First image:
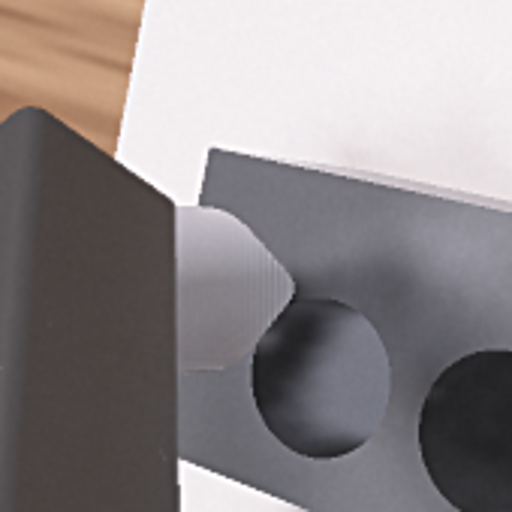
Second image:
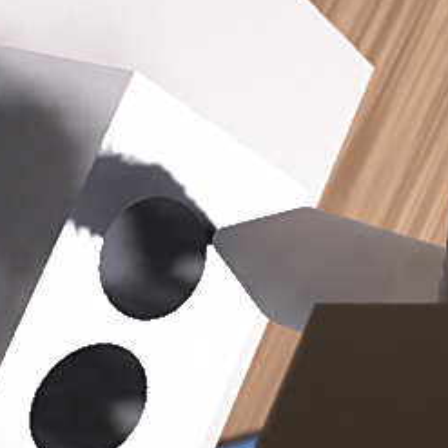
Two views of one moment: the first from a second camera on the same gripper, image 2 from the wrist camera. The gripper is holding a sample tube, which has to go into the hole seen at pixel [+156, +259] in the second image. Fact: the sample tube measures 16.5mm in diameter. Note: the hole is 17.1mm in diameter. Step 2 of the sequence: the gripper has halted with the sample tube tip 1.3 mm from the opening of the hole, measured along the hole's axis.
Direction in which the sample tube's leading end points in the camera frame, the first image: [0.62, -0.01, 0.78]
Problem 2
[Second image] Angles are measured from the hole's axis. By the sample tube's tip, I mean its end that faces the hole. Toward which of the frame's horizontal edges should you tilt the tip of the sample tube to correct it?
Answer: Toward the bottom edge
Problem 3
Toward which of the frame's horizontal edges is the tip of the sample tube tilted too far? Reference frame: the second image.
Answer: Toward the top edge
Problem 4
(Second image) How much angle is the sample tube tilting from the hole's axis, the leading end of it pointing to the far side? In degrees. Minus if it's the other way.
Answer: 1
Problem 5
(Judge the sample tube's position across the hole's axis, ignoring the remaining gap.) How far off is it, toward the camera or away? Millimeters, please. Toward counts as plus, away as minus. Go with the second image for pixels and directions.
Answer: -8.9 mm
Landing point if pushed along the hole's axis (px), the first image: (283, 288)
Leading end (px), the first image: (277, 288)
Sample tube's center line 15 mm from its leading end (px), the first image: (199, 289)
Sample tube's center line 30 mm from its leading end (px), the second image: (383, 296)
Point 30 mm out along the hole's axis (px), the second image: (323, 316)
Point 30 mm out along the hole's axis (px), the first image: (146, 390)
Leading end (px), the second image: (224, 240)
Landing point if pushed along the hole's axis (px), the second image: (217, 238)
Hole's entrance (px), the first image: (318, 378)
